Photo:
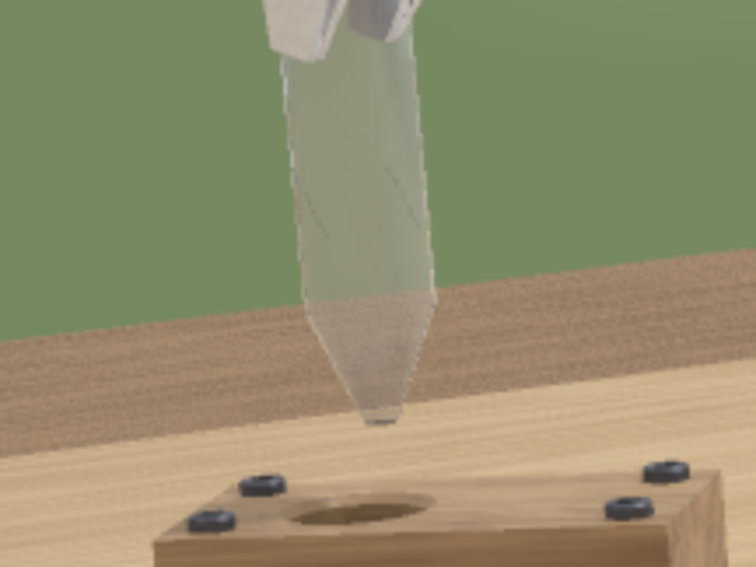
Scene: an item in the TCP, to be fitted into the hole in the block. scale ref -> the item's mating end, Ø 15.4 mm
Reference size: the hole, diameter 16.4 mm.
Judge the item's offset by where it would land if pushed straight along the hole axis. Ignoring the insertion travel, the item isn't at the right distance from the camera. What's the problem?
It's too far from the camera.
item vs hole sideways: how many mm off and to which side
4 mm, right
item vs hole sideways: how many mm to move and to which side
4 mm, left
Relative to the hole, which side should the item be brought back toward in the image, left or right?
Left
